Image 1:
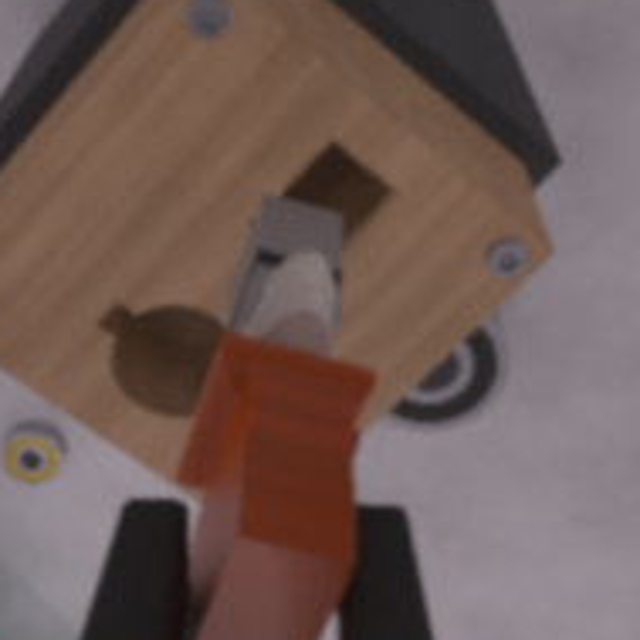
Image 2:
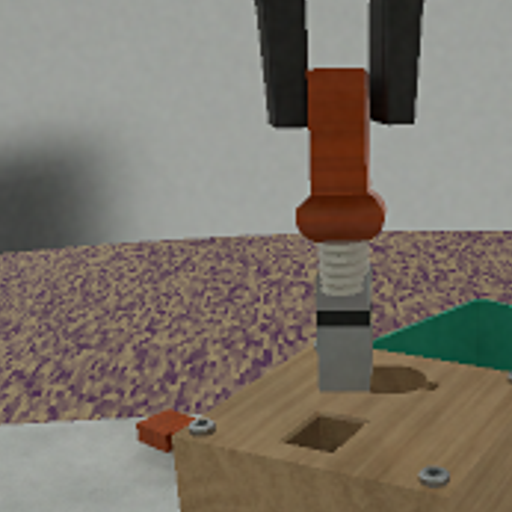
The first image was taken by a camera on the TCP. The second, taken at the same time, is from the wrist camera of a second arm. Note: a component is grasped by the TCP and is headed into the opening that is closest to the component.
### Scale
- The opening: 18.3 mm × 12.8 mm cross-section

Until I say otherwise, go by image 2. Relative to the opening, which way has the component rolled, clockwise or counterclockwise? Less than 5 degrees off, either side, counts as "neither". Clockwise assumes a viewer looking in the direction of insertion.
counterclockwise
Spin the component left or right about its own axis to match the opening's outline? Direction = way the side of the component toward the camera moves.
left
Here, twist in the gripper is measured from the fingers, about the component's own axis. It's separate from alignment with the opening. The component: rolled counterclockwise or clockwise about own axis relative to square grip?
clockwise
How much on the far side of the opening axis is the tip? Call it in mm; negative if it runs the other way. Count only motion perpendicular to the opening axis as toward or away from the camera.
2.5
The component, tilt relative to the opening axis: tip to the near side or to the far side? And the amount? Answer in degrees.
near side, 6 degrees
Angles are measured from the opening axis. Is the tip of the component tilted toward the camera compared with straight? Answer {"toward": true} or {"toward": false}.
{"toward": true}
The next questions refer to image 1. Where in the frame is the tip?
(285,248)
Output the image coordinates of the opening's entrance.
(324,208)
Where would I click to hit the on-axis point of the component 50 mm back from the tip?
(269,482)
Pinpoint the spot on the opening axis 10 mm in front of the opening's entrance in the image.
(324,237)
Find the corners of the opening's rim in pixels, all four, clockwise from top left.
(332,142), (394,192), (316,271), (255,224)
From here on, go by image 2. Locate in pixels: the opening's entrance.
(325,430)
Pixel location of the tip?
(346,382)
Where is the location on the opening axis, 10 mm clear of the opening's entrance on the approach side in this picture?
(324,392)
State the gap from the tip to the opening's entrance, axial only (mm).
11.5 mm
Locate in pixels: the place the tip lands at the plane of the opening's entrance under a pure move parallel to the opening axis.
(347,425)
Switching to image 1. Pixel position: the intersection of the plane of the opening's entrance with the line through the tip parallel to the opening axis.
(287,215)
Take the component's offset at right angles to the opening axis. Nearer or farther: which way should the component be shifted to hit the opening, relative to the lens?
Nearer
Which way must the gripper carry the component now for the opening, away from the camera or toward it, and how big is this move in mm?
Toward the camera, 1.3 mm.
